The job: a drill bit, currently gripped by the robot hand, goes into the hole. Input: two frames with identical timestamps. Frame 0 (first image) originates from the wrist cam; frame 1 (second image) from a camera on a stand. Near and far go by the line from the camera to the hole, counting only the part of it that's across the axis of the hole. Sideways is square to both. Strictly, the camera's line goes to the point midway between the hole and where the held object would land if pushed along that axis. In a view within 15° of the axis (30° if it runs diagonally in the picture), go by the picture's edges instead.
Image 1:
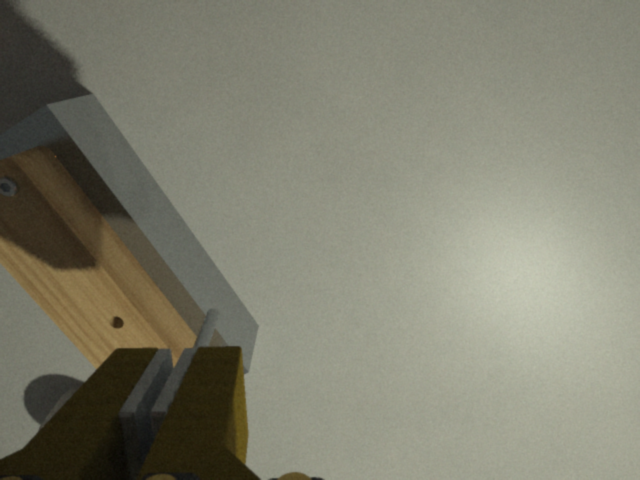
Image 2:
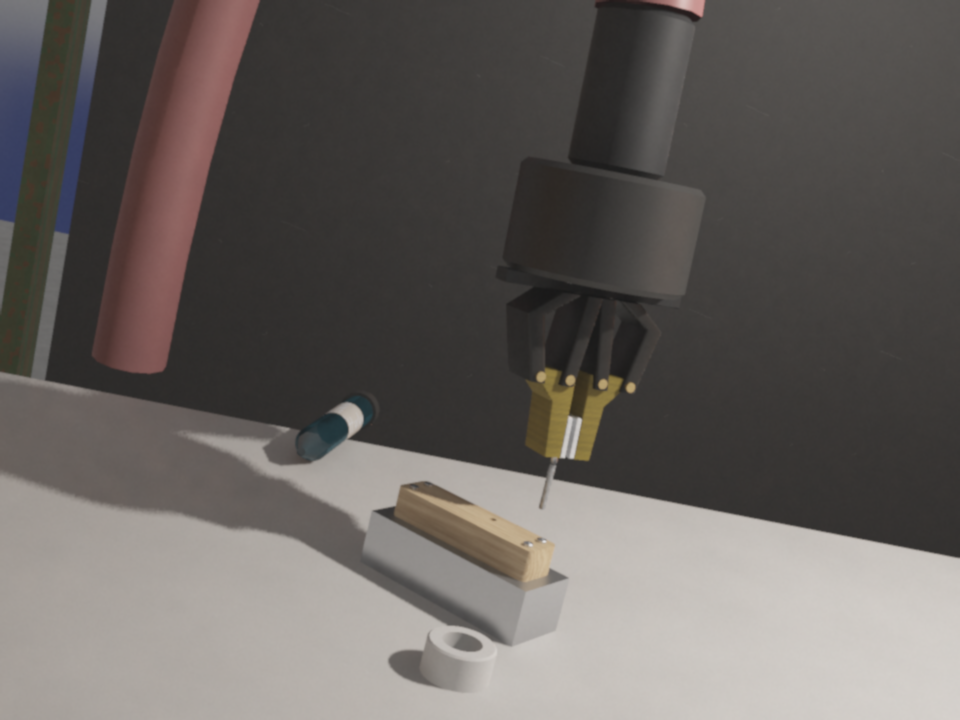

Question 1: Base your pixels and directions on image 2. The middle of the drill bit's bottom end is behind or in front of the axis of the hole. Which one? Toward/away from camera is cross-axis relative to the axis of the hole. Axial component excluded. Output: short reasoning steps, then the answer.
Image 2: leading end at (541, 508), hole at (492, 519)
Image 1: leading end at (213, 313), hole at (116, 322)
Let g be the gap along the axis, d the offset away from image 2's camera, and s the offset to the right in image 2
s ≈ 20.7 mm
In image 2 it looks 10.4 mm out along the axis: 0.94 g + 0.33 d - 0.01 s = 10.4
In image 1 it looks -13.3 mm out along the axis: 0.63 g - 0.77 d - 0.12 s = -13.3
Solving: g = 4.9 mm, d = 18.1 mm
Answer: Behind
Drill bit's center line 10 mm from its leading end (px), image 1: (204, 336)
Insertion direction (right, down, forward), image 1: [0.00, -0.39, 0.92]
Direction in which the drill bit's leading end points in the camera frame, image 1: [0.00, -0.39, 0.92]
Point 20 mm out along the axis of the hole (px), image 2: (502, 478)
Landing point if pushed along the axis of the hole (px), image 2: (539, 518)
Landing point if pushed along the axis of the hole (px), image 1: (217, 303)

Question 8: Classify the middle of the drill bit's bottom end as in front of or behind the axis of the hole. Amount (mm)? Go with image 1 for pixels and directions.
18.9 mm in front

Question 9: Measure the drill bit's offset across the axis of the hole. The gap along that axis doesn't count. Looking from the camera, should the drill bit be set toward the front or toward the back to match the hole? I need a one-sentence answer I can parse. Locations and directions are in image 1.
It should be set toward the back.
